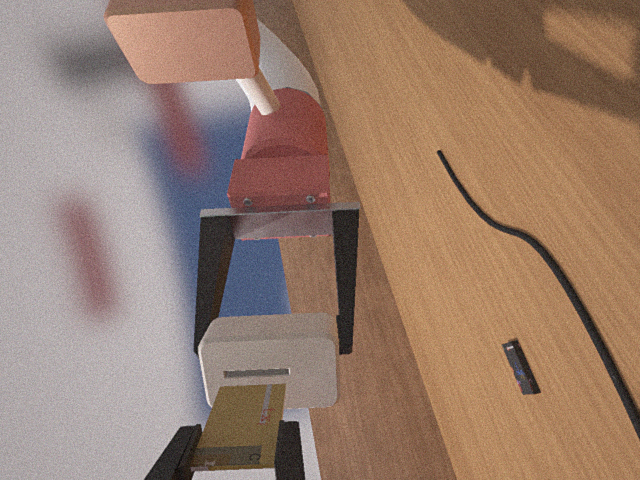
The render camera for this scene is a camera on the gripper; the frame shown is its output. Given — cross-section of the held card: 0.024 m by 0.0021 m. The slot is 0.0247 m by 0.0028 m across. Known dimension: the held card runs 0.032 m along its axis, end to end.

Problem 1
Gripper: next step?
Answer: It's lined up and straight, so guide it straight in.
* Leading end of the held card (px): (253, 386)
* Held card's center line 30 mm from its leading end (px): (234, 461)
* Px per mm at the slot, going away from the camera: 2.2
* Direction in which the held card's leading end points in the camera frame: [-0.01, -0.30, 0.95]
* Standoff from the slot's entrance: 0.74 cm
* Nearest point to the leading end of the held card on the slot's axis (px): (253, 386)
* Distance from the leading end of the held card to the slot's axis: 0.00 cm
